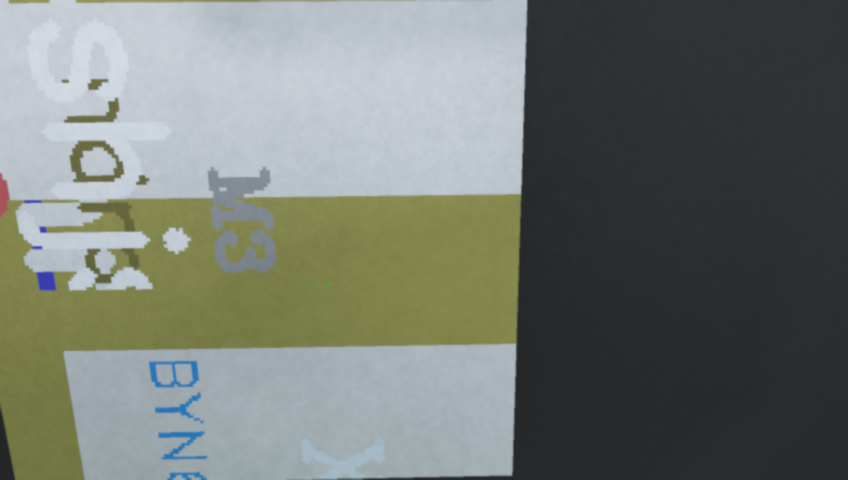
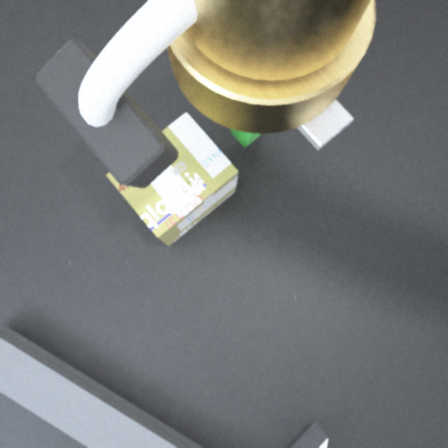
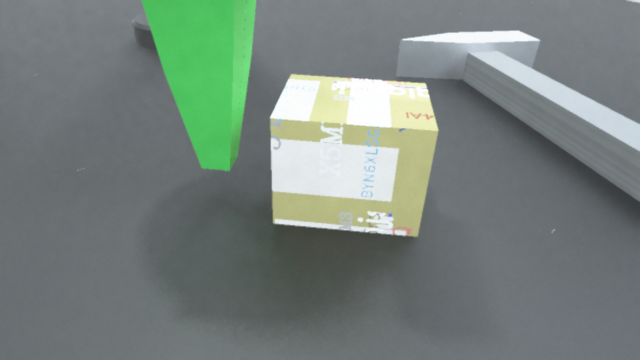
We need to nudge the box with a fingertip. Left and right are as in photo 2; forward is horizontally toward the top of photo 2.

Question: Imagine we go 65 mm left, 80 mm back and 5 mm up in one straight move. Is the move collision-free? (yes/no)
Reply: no
